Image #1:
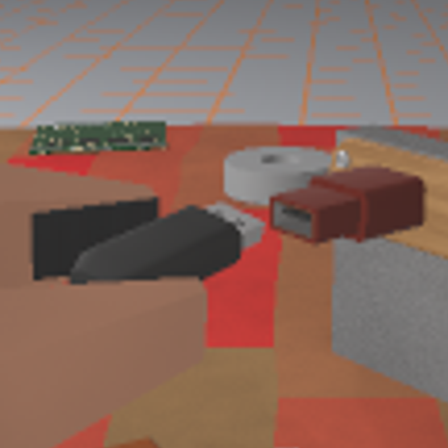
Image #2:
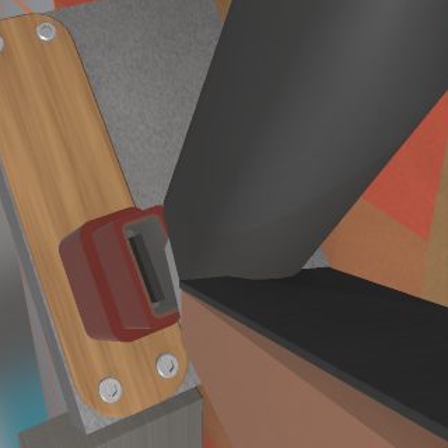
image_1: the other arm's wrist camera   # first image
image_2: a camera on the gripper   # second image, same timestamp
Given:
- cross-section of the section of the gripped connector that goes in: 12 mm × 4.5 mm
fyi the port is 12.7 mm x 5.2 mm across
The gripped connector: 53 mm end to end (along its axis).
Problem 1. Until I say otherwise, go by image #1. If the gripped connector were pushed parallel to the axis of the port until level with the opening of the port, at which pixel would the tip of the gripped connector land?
(280,211)
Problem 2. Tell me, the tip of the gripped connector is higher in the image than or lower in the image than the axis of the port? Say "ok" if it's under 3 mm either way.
ok
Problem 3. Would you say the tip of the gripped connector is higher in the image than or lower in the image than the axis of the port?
Higher
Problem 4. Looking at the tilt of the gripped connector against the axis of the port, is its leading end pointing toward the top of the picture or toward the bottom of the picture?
Up
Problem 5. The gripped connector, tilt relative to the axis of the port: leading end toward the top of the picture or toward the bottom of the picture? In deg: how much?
7° up
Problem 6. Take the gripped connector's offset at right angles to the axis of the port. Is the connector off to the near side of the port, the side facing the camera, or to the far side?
far
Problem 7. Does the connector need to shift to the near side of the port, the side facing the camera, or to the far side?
near
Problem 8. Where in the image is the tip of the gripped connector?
(240,221)
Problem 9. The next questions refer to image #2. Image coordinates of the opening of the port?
(156,264)
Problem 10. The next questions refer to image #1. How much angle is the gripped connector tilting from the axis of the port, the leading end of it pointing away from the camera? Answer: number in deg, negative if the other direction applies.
20
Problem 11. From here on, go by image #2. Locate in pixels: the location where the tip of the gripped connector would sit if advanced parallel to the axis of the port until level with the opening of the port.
(161,295)
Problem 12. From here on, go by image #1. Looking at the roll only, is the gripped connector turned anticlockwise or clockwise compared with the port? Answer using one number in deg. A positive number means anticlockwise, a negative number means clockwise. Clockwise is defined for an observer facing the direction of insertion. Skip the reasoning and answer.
-15
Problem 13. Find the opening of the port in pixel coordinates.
(292,219)
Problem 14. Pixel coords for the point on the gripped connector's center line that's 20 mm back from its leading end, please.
(189,245)
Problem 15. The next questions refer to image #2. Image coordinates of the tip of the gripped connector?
(192,291)
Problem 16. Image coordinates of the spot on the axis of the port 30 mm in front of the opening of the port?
(256,236)
